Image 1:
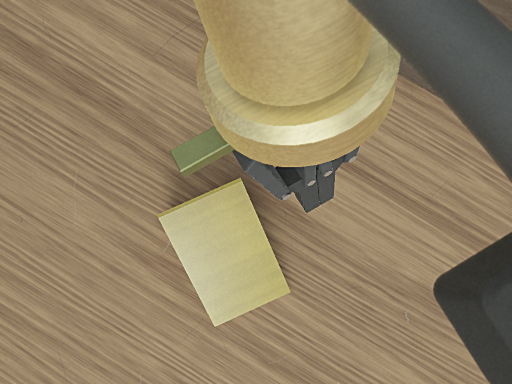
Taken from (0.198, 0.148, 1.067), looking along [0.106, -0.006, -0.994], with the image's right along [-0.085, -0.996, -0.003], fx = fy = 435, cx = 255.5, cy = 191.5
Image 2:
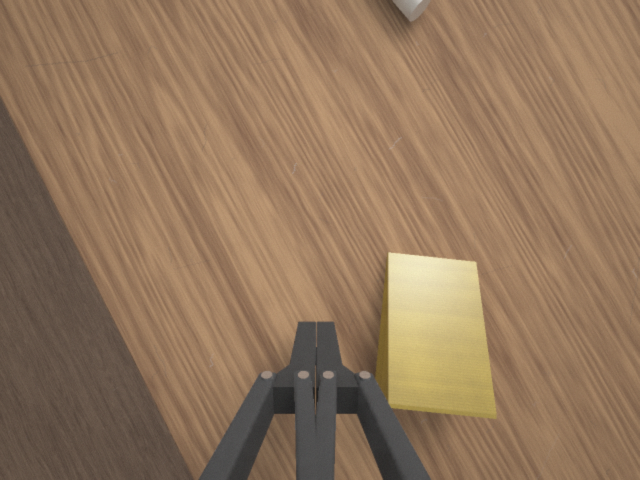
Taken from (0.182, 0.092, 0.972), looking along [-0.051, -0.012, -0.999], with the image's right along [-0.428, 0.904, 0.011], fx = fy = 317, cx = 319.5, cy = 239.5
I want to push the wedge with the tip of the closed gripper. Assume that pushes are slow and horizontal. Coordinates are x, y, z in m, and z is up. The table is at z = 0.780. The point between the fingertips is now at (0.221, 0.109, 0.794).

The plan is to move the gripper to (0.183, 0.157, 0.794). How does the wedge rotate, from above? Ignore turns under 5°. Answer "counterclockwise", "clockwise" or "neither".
clockwise
